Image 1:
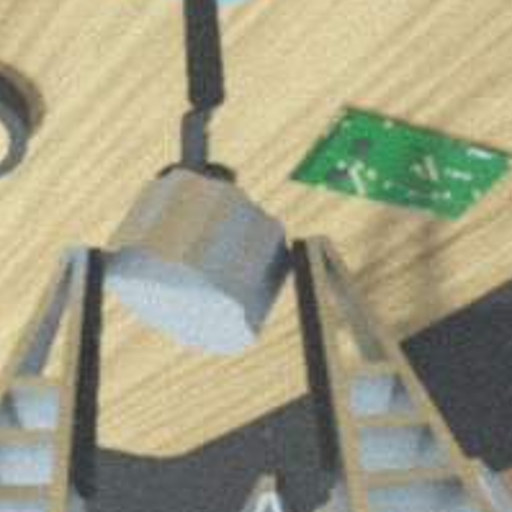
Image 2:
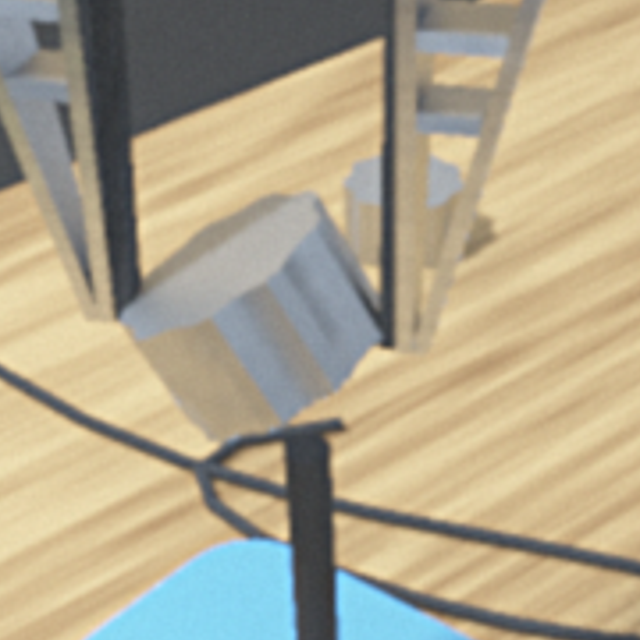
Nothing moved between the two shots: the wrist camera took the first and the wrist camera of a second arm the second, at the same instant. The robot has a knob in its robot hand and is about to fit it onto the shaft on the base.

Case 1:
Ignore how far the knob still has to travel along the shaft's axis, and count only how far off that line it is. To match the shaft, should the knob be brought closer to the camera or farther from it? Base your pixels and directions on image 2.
Farther

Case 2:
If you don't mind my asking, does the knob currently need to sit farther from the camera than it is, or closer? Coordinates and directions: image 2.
farther

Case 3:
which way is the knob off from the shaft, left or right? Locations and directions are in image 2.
left

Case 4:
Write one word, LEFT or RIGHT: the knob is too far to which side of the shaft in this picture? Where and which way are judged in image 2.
LEFT

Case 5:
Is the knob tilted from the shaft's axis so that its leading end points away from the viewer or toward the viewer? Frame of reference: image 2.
toward

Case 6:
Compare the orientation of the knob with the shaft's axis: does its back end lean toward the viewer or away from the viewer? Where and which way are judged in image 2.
away
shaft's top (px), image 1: x=206, y=97
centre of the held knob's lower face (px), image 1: x=218, y=226
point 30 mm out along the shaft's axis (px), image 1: x=216, y=267
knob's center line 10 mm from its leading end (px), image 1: x=187, y=279
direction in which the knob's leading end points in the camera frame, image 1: [0.47, -0.73, 0.50]
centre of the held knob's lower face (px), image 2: x=289, y=369
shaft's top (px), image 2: x=307, y=447
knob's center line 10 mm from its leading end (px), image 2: x=241, y=295
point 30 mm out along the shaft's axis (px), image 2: x=295, y=221
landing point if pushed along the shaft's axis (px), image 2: x=297, y=495
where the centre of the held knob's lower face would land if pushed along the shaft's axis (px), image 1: x=212, y=136
